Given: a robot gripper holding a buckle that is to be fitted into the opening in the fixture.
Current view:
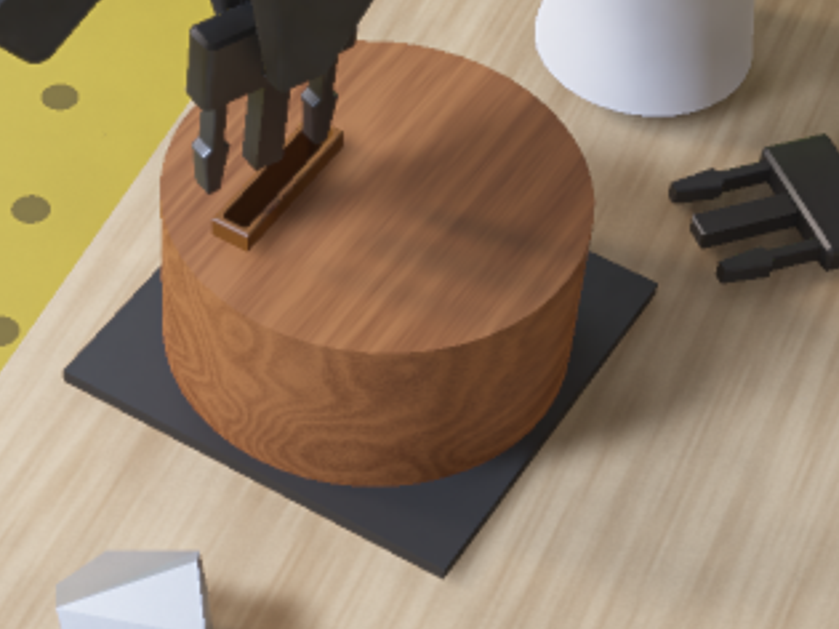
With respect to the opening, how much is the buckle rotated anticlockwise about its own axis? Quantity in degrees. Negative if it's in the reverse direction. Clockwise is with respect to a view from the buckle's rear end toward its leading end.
-22
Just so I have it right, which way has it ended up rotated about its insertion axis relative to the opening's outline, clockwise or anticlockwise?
Clockwise
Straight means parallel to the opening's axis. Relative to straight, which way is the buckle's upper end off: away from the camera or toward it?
Its upper end is off toward the camera.
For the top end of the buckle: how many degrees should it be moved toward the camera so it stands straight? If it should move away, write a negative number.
-2°
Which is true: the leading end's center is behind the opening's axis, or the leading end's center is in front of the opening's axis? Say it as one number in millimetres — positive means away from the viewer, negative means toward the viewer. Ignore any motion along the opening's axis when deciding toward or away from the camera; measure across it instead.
-6.9
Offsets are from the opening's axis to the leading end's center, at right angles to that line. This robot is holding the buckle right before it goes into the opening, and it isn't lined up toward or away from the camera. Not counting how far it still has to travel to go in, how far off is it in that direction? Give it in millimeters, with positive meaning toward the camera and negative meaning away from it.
+6.9 mm
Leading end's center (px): (262, 159)
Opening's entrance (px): (279, 173)
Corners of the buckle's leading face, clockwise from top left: (193, 179), (314, 123), (328, 139), (208, 195)
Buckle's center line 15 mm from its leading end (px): (267, 109)
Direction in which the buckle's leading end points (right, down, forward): [-0.11, 0.58, 0.81]
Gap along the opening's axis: 11.1 mm
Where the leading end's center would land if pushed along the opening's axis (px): (261, 195)
